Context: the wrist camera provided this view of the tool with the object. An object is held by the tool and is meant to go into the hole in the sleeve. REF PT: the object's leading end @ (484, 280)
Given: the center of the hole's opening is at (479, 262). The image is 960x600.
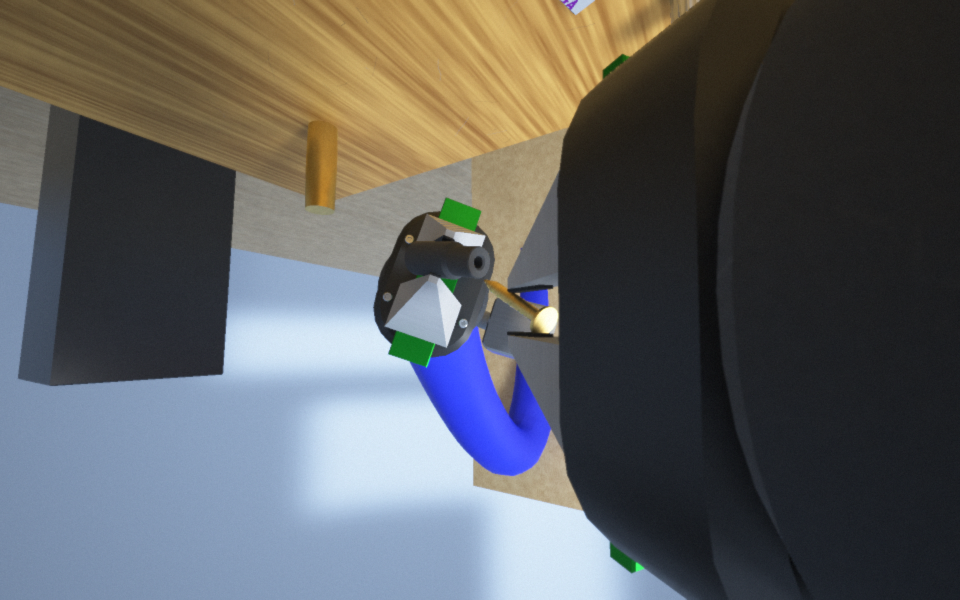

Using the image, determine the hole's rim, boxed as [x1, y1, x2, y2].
[475, 256, 483, 268]

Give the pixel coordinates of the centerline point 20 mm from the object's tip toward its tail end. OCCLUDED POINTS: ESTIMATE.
(519, 304)

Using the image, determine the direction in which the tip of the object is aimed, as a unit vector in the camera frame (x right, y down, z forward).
[-0.53, -0.43, 0.73]

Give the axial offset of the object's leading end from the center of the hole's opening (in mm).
7.1

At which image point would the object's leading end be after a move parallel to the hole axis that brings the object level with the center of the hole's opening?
(470, 278)

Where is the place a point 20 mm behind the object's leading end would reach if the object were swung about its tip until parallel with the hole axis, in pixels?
(529, 285)

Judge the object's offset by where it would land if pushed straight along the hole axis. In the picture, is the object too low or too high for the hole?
It's too low in the picture.

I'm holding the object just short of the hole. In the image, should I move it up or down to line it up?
up

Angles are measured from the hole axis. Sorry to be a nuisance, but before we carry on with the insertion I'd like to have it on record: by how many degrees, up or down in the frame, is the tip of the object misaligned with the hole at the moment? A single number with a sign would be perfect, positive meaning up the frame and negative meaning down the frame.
+18°

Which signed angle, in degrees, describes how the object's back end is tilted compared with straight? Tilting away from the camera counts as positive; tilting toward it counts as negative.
-8°

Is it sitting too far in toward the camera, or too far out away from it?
Too far in toward the camera

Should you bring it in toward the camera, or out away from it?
Out away from it
